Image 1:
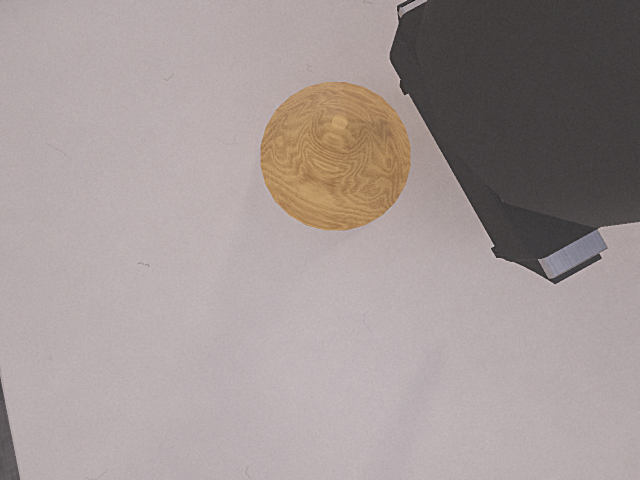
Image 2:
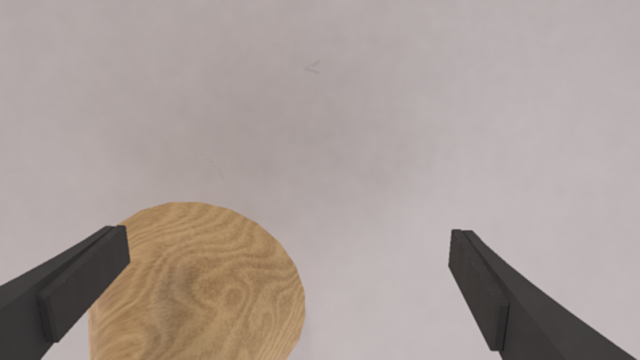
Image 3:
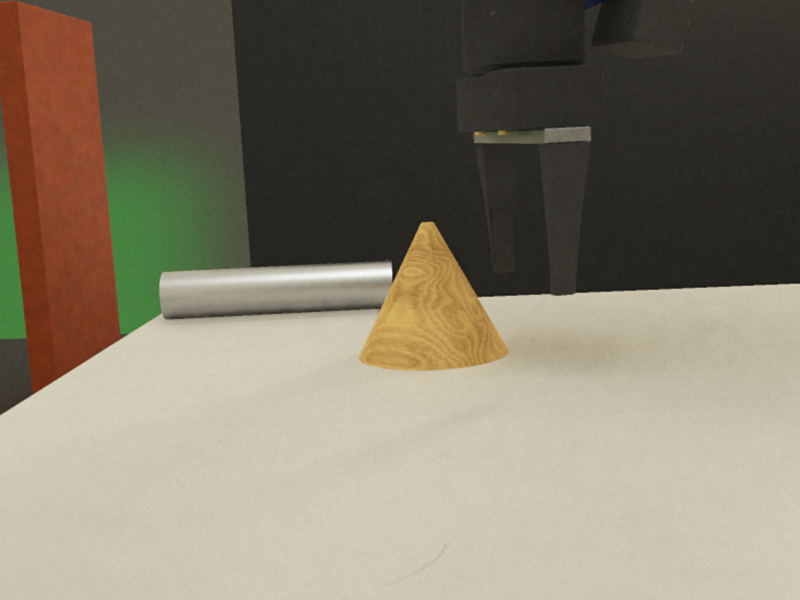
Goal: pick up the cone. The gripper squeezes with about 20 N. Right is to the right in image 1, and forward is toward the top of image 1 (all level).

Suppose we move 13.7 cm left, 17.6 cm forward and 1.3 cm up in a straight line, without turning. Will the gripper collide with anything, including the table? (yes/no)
no
